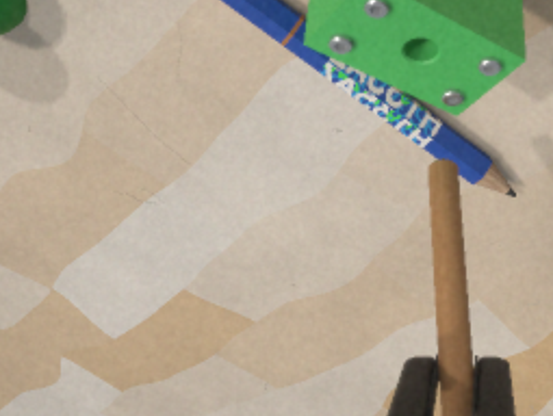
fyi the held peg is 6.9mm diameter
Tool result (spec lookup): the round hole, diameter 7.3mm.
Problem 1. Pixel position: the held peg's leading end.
(442, 164)
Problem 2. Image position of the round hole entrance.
(421, 51)
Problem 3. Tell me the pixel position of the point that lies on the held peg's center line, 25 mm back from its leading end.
(449, 261)
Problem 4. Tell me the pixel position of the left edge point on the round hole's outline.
(403, 51)
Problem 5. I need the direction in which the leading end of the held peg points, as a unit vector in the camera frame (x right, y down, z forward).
[-0.09, -0.84, 0.54]
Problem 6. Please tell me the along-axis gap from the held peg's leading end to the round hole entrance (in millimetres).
9.5 mm
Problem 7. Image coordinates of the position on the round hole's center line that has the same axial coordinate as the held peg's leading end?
(420, 86)
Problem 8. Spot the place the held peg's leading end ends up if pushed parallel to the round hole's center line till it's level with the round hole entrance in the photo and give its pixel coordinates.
(442, 131)
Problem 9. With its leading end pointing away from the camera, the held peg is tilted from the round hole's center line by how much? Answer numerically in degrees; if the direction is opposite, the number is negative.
-1
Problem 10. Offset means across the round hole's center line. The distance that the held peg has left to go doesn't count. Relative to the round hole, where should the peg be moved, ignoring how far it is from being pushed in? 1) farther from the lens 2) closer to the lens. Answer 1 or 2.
2
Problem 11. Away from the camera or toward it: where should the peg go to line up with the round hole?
Toward it
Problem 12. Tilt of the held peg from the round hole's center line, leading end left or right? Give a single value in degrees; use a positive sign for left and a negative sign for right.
3
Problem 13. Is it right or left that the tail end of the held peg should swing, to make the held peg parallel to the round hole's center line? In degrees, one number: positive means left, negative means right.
3
